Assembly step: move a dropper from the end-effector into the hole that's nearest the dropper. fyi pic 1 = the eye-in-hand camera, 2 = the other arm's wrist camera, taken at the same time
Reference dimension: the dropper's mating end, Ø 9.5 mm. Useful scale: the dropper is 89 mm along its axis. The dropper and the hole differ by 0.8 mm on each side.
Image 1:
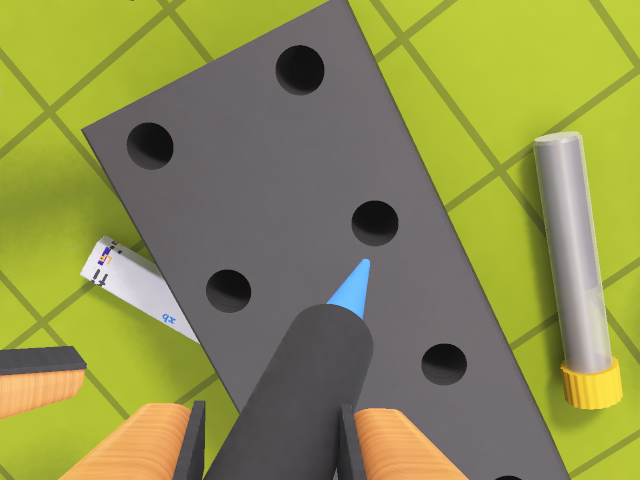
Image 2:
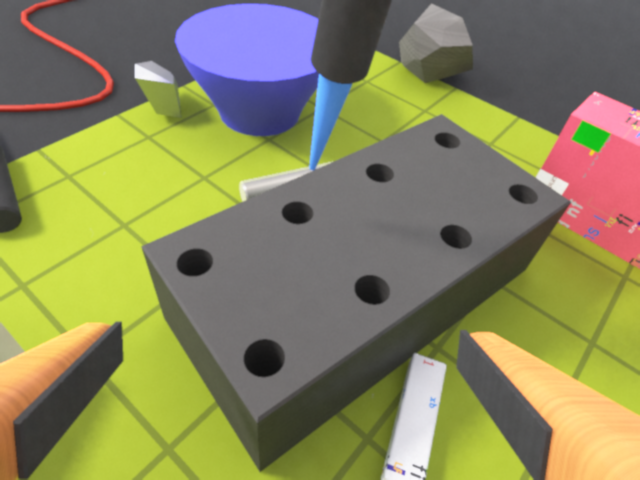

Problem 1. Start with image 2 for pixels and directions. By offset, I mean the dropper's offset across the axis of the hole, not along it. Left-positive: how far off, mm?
-3.8 mm
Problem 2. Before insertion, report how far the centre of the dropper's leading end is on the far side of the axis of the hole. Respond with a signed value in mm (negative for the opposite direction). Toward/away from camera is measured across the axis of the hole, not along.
-1.1
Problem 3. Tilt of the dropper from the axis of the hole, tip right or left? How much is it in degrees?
Left, 7°
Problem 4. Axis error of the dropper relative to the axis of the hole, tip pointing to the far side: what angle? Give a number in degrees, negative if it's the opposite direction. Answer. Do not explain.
7
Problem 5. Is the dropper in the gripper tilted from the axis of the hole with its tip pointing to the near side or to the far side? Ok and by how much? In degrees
Far side, 7°
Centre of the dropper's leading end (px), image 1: (365, 262)
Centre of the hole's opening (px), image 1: (374, 223)
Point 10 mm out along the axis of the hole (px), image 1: (375, 233)
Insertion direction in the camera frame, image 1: [0.06, -0.25, 0.97]
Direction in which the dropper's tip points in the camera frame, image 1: [0.21, -0.33, 0.92]
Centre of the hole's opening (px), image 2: (297, 212)
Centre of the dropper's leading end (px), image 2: (312, 168)
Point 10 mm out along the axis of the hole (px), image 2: (298, 191)
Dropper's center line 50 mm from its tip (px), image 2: (351, 20)
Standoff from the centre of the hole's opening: 21.5 mm
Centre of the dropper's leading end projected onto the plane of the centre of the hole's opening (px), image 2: (308, 215)
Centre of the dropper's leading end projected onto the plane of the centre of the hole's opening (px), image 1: (366, 237)
